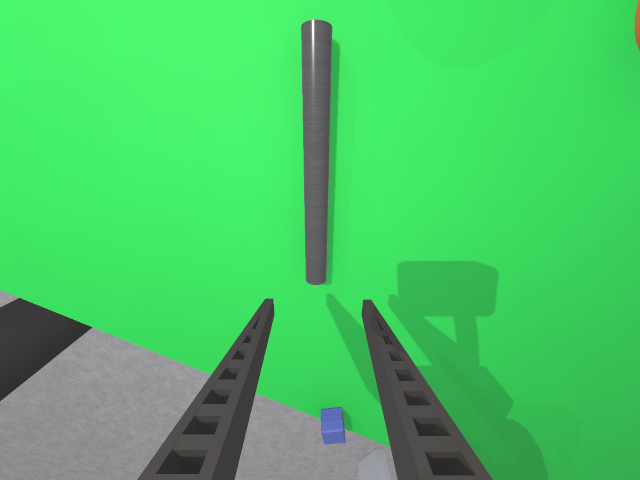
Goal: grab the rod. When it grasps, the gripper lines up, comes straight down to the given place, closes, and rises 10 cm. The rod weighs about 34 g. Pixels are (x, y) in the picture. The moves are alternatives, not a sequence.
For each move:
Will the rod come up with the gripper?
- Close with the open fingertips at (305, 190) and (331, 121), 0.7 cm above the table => No.
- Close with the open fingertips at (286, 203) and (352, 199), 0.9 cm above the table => Yes.
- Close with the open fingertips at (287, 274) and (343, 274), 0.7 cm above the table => Yes.
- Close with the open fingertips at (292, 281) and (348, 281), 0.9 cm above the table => Yes.
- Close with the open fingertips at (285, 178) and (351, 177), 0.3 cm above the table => Yes.
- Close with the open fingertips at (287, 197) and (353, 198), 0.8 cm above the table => Yes.
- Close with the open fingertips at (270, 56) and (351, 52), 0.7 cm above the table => Yes.
